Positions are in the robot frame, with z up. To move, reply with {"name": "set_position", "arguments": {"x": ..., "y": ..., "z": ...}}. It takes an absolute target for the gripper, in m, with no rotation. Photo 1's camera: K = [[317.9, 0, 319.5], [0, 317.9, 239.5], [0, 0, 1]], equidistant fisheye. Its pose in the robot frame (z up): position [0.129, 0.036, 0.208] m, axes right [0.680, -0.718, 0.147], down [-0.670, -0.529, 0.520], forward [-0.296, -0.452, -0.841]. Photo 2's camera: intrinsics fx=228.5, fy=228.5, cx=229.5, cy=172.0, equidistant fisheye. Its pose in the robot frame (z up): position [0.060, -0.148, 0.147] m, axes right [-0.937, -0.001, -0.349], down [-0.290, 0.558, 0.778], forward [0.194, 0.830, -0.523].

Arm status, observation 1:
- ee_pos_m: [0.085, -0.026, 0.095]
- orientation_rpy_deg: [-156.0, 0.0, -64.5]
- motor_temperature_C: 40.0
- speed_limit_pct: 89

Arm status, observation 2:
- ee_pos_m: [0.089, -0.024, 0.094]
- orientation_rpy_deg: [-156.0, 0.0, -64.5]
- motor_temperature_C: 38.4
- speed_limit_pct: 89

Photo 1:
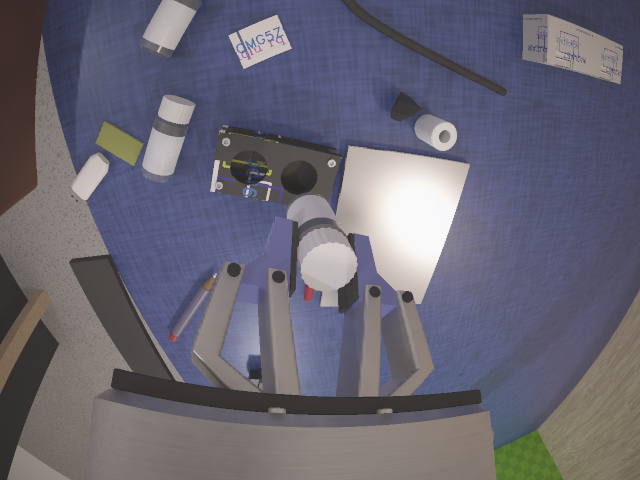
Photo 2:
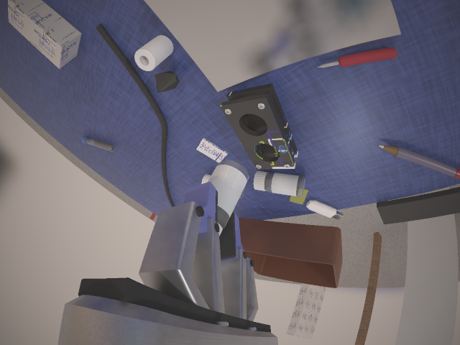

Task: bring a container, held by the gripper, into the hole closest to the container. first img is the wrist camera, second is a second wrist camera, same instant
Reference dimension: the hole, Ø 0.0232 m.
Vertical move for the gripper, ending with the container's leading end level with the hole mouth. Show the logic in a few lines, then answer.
Now at [0.089, -0.024, 0.094]
Move by [0.000, 0.000, -0.045]
x: 0.089 + 0.000 = 0.089
y: -0.024 + 0.000 = -0.024
z: 0.094 - 0.045 = 0.049
Answer: {"name": "set_position", "arguments": {"x": 0.089, "y": -0.024, "z": 0.049}}
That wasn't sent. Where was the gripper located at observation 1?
[0.085, -0.026, 0.095]
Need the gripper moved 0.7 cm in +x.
{"name": "set_position", "arguments": {"x": 0.096, "y": -0.024, "z": 0.094}}
